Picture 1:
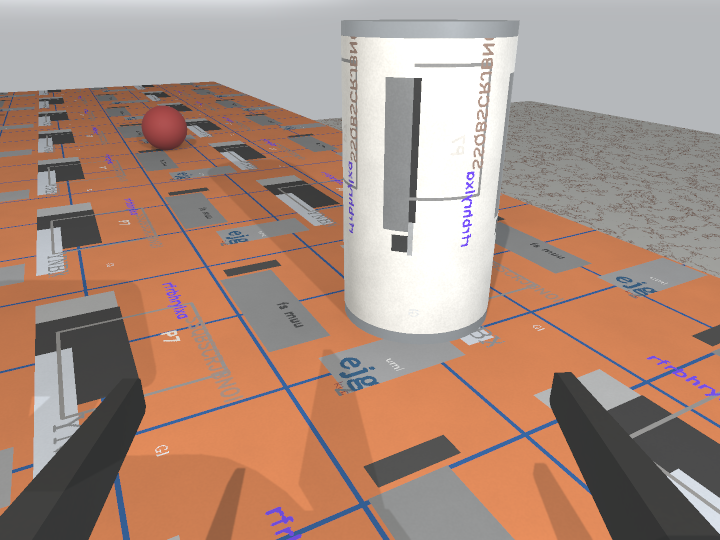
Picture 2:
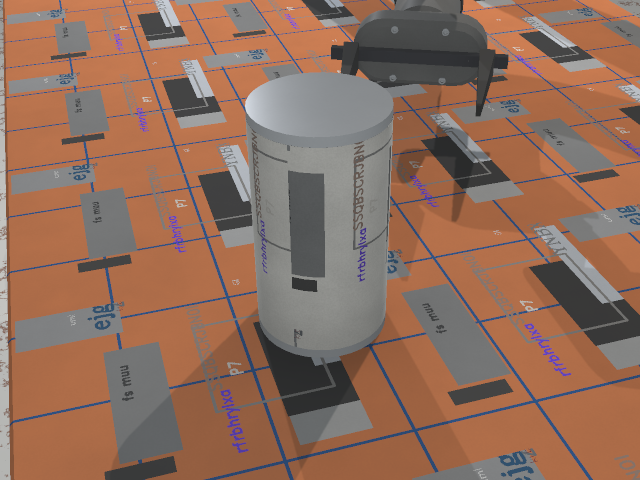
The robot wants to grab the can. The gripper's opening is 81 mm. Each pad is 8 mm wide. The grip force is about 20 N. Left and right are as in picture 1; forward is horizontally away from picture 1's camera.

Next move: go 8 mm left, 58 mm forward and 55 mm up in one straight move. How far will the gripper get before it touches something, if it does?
All the way
